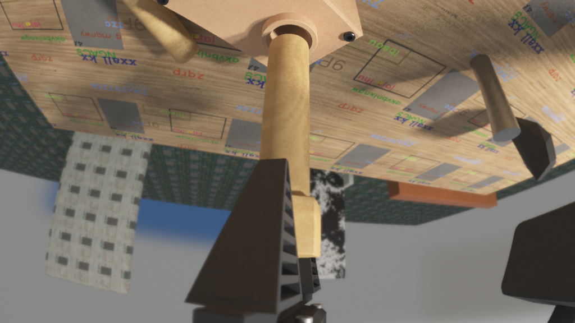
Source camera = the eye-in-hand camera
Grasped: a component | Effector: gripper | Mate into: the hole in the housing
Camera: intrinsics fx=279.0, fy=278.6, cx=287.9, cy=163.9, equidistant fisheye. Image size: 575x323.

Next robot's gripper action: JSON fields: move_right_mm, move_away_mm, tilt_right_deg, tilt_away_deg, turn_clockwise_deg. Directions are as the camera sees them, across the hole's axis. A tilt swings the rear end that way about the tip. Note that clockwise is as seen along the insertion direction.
{"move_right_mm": -0.1, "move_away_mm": -0.2, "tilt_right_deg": 0, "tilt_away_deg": 0, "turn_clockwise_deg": 0}

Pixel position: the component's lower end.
(289, 48)

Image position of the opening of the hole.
(289, 41)

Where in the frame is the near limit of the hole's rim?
(289, 26)

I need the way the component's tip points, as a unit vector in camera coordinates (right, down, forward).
[0.03, -0.93, 0.38]

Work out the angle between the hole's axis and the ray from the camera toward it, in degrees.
42°

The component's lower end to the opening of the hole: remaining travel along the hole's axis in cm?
0.47 cm

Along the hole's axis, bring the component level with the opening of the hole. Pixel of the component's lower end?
(289, 41)

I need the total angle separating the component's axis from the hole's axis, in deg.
0°
